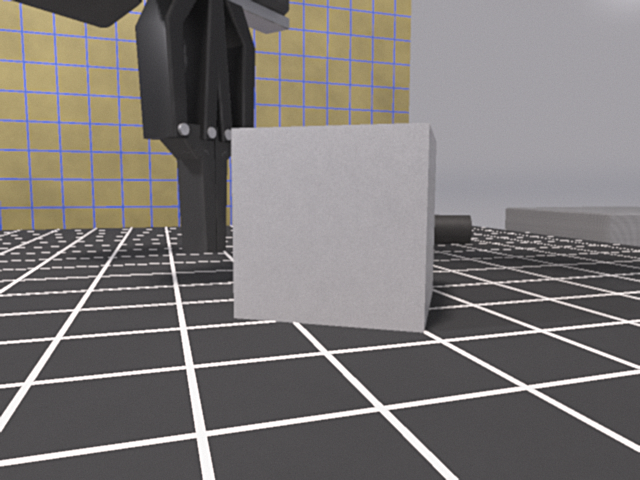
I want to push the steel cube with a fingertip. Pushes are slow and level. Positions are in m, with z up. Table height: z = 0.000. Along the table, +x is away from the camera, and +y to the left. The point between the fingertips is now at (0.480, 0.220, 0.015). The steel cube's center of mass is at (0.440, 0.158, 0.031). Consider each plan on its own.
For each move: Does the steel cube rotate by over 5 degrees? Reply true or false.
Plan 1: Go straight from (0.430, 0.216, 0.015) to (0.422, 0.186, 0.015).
true
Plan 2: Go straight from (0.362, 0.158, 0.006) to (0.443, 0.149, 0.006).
true
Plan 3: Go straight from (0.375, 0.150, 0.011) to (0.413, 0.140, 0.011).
true
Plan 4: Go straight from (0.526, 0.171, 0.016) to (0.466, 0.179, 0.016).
true
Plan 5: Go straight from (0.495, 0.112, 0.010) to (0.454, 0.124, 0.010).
true
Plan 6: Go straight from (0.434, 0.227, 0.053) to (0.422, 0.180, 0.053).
true
